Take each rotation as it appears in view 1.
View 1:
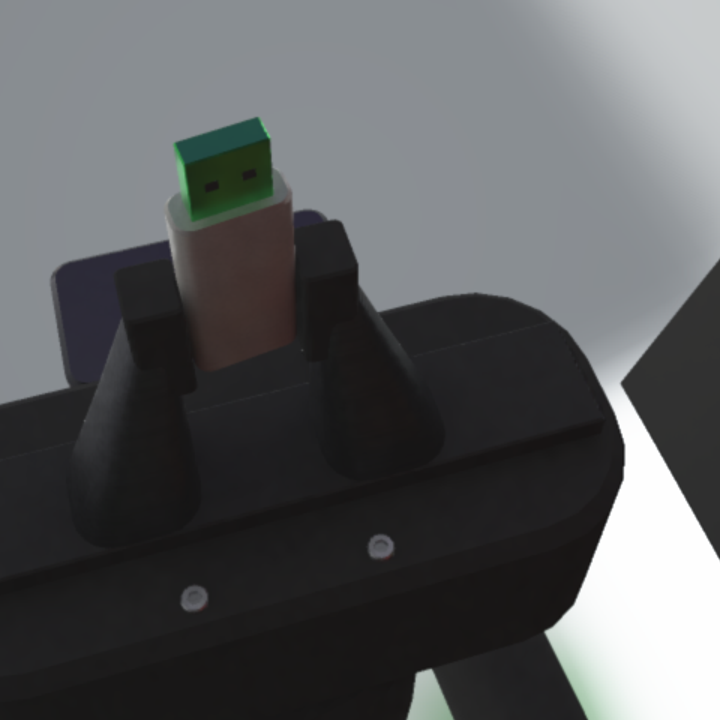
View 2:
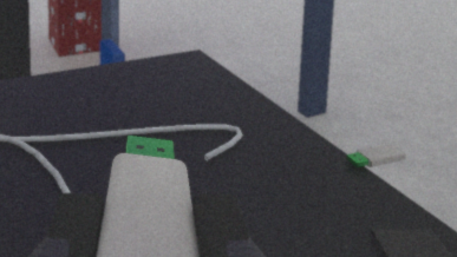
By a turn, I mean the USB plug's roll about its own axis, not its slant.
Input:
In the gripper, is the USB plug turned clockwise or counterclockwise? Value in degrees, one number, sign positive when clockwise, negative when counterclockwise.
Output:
-7
